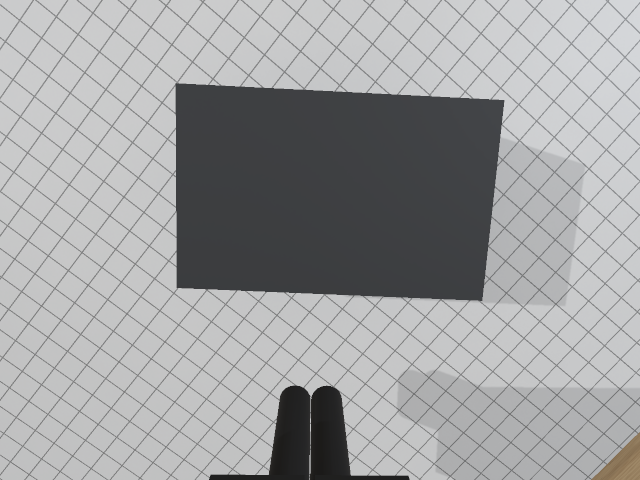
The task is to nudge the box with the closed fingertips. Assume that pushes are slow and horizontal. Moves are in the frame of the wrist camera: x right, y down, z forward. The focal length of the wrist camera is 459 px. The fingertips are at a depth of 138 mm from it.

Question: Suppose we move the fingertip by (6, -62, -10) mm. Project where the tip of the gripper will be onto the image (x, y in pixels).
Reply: (331, 207)

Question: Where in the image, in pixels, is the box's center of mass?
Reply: (331, 190)

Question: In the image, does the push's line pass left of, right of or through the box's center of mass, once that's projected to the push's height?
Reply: Through it

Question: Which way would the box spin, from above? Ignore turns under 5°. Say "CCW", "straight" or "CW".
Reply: straight

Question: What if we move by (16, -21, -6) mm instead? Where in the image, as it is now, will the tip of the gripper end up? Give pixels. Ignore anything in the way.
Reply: (367, 352)

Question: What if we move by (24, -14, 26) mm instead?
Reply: (379, 349)

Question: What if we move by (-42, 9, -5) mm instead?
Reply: (165, 451)
